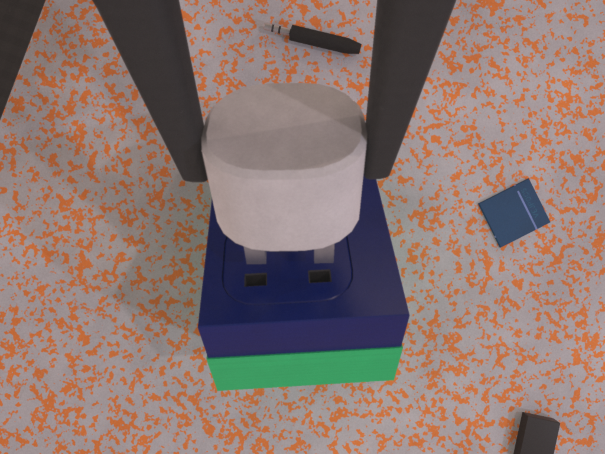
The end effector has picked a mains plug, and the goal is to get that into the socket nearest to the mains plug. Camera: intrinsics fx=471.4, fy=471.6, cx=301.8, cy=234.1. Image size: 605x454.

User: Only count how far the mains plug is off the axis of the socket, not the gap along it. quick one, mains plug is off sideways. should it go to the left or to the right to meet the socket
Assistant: to the left
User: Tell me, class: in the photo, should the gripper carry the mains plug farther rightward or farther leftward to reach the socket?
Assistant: It should carry it farther leftward.
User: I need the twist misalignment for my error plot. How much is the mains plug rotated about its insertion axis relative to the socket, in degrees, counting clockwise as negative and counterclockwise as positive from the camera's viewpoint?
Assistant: -3°
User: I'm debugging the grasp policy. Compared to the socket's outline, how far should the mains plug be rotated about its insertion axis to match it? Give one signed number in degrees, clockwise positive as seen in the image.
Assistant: -3°
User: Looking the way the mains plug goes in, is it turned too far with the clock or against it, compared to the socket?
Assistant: With it
